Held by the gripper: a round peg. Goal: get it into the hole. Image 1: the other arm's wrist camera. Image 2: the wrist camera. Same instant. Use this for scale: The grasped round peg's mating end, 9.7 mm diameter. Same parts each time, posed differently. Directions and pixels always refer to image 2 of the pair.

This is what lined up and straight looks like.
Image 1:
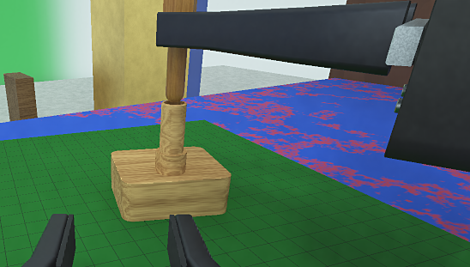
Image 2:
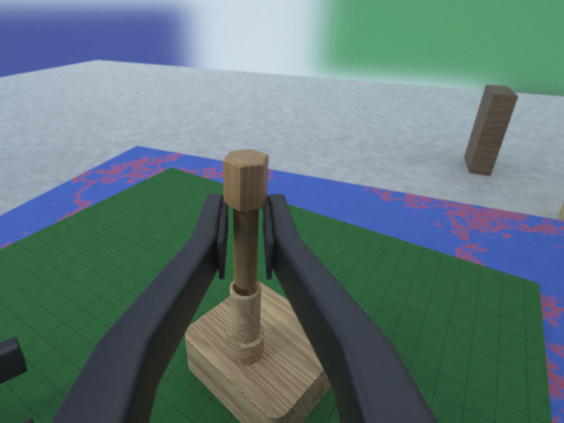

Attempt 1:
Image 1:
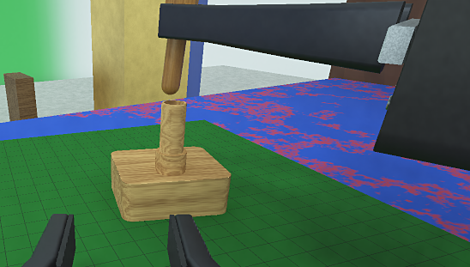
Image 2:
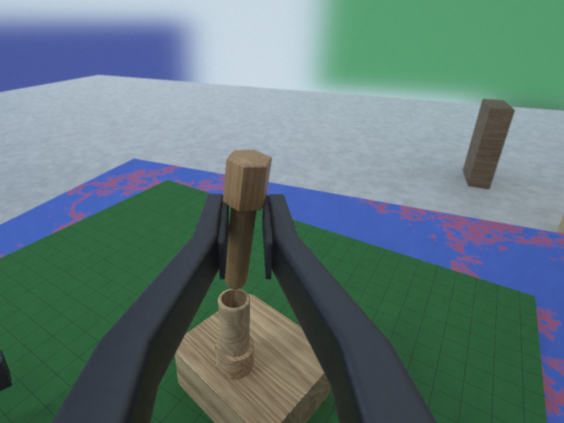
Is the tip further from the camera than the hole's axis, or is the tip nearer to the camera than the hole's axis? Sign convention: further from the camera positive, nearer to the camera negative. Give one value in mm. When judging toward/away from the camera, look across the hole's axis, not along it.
3.4

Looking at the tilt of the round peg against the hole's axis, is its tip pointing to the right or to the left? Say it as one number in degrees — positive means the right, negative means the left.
-5

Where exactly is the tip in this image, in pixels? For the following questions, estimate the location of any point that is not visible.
(234,285)

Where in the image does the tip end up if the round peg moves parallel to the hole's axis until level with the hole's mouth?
(234,292)

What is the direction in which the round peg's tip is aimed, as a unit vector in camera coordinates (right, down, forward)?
[-0.10, 0.88, 0.46]

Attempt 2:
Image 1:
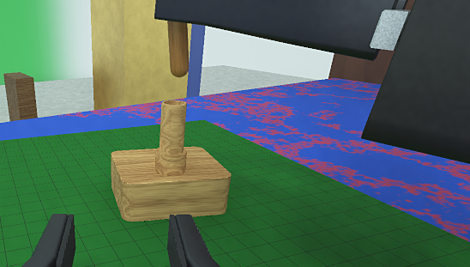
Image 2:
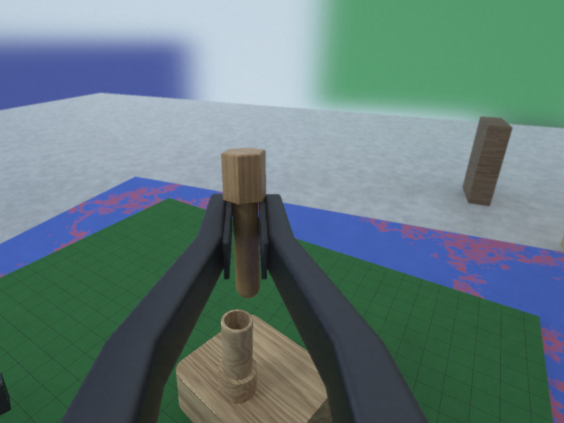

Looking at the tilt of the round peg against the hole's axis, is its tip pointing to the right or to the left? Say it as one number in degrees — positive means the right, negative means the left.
2

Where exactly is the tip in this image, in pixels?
(248,296)

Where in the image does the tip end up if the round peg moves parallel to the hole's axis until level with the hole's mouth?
(248,320)

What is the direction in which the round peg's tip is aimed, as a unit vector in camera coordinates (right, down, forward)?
[0.03, 0.96, 0.27]

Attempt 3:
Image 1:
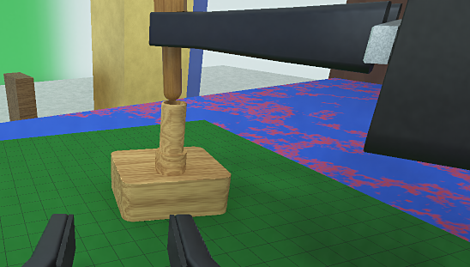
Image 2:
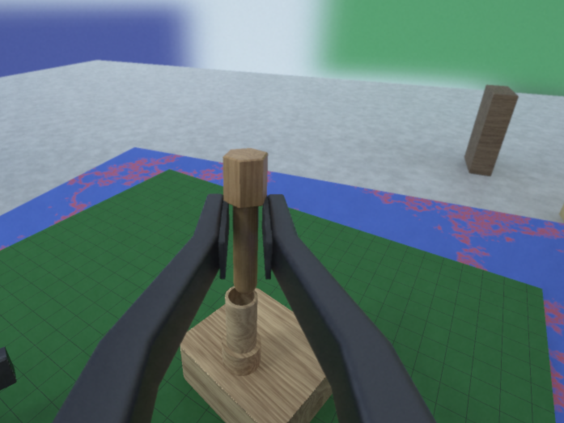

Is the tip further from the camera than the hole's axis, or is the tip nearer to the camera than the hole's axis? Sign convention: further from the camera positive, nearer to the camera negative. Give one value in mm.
1.8

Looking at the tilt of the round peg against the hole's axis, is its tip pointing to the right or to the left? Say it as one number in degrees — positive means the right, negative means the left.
0

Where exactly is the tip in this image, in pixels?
(245,291)

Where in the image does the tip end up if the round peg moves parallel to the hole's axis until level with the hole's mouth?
(245,292)

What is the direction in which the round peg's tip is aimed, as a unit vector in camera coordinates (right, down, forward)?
[0.00, 0.93, 0.37]

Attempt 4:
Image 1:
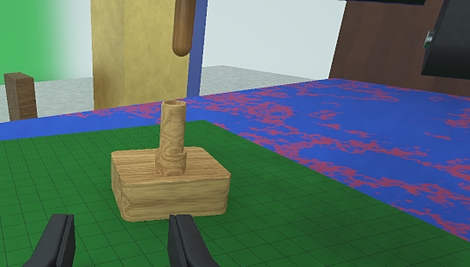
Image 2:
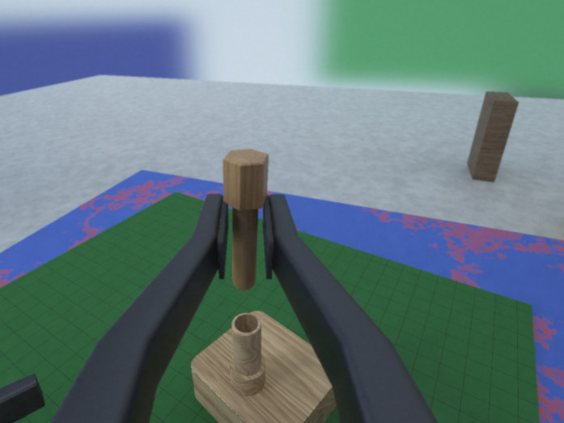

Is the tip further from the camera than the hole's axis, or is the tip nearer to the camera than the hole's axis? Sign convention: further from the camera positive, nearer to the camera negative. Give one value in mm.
-2.5

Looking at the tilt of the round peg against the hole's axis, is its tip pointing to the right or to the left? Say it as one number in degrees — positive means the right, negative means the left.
-2

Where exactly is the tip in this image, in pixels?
(244,287)

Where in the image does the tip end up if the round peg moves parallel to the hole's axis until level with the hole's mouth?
(245,327)

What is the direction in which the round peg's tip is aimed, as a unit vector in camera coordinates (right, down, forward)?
[-0.02, 0.90, 0.43]
